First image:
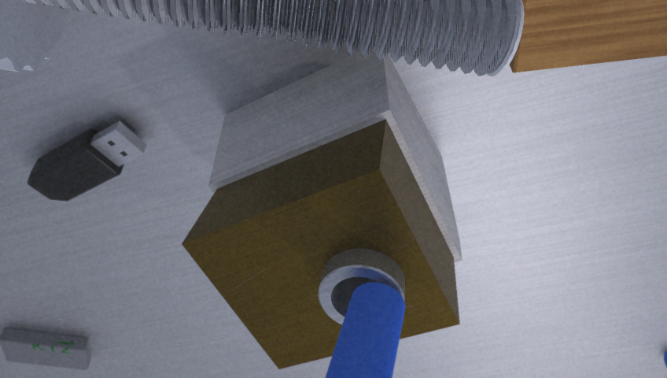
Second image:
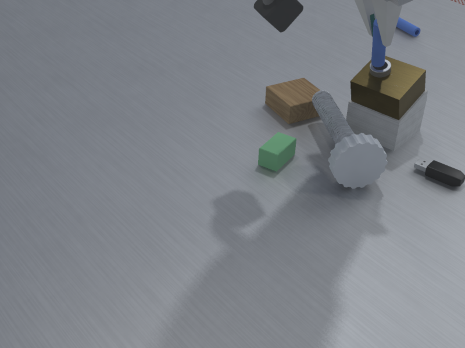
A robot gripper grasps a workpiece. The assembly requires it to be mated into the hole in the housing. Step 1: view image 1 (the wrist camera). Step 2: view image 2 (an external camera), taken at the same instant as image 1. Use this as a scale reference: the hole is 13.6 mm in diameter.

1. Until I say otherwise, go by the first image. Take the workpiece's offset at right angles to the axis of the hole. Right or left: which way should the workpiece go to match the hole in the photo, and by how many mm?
Left, 3.9 mm

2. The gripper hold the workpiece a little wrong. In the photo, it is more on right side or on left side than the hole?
Right side

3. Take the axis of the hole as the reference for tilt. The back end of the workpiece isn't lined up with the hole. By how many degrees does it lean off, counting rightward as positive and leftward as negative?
-6°

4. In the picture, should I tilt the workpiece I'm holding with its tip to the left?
Yes
